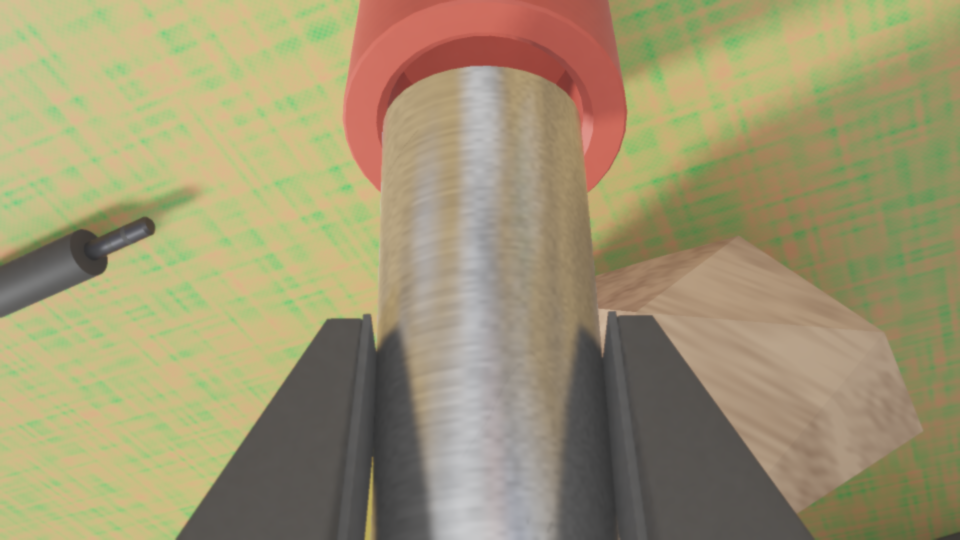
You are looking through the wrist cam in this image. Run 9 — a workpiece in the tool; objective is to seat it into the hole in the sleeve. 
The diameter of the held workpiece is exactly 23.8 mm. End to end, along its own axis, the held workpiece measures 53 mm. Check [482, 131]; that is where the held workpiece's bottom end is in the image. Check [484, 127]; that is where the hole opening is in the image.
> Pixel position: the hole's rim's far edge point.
[485, 201]
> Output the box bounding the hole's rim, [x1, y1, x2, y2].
[386, 41, 583, 201]
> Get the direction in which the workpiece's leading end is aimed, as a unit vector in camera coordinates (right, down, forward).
[-0.02, -0.87, 0.48]
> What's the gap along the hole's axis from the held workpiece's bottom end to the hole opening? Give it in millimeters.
9.3 mm
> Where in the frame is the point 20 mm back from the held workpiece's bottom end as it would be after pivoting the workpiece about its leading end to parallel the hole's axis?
[482, 246]
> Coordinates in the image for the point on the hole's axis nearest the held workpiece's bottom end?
[485, 172]
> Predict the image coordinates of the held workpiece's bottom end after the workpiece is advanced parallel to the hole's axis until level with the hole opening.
[481, 87]
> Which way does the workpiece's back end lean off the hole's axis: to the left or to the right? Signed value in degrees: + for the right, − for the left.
1
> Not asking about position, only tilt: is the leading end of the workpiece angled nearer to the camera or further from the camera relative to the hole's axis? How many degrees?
Nearer, 16 degrees
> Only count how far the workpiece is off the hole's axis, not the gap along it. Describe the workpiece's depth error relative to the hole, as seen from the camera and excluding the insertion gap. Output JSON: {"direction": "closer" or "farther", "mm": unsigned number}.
{"direction": "closer", "mm": 6.3}
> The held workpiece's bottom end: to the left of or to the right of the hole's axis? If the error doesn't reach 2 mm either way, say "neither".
neither
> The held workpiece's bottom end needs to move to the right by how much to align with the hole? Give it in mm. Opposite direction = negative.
0.4
